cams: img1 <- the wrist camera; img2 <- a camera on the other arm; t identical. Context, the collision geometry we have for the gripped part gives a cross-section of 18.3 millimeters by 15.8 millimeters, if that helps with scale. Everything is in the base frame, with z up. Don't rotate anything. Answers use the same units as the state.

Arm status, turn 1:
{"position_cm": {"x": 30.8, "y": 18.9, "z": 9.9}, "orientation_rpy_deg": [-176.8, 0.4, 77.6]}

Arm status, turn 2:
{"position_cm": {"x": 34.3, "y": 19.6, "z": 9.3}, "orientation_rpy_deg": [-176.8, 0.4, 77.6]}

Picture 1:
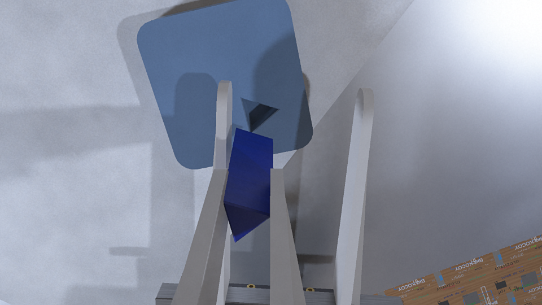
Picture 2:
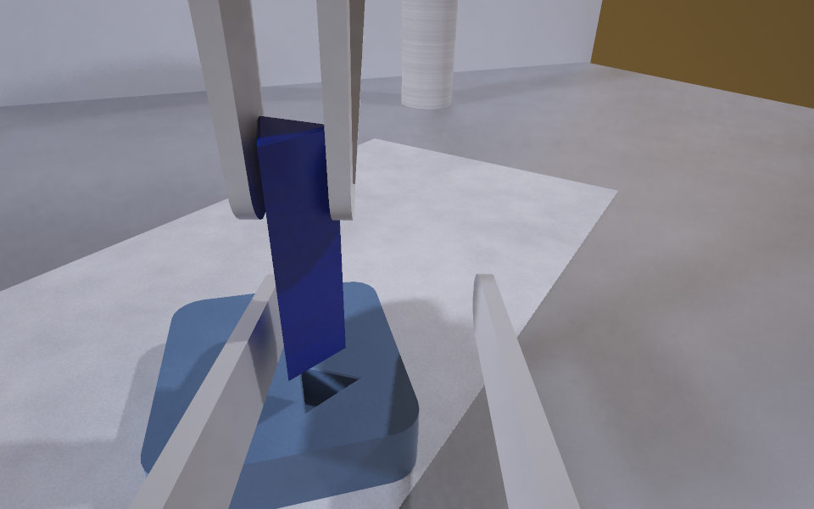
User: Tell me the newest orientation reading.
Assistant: [-176.8, 0.4, 77.6]
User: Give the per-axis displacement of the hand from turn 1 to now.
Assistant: {"x": 3.5, "y": 0.7, "z": -0.6}
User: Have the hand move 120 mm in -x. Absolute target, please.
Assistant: {"x": 22.3, "y": 19.6, "z": 9.3}
